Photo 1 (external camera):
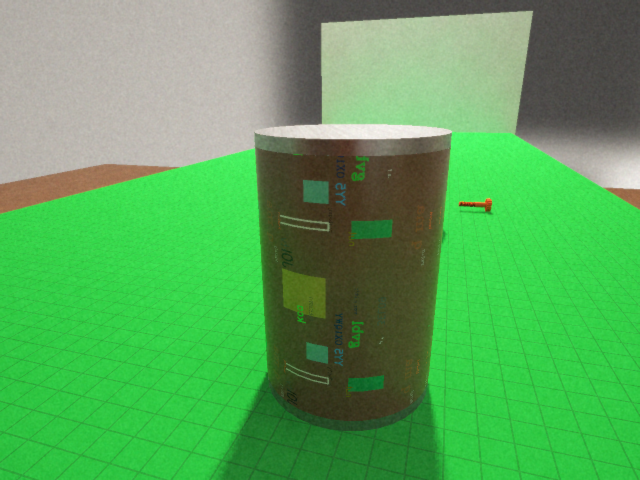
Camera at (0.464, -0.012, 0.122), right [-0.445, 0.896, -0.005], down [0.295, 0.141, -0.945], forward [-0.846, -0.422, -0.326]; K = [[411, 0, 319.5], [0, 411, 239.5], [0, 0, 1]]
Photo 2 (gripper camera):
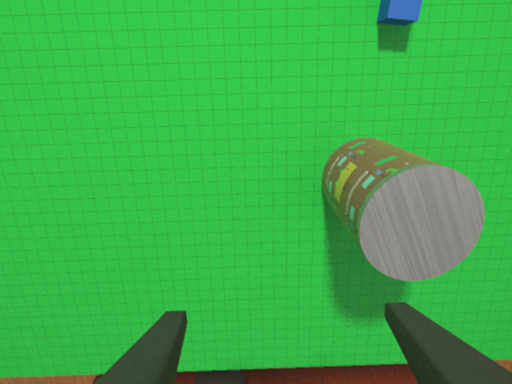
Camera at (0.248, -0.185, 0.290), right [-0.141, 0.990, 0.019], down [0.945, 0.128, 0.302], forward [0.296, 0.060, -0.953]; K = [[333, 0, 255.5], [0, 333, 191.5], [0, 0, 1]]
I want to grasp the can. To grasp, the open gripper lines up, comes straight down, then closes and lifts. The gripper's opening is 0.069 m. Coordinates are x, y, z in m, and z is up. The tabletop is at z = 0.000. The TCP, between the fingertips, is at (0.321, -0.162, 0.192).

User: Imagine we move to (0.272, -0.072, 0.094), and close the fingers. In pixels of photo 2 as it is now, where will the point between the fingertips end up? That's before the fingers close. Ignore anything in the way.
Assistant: (431, 154)

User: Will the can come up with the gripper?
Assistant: No

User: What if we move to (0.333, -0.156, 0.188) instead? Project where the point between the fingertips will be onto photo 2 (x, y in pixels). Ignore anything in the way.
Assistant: (295, 333)

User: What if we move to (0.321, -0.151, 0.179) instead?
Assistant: (312, 293)

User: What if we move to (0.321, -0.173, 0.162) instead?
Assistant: (255, 264)
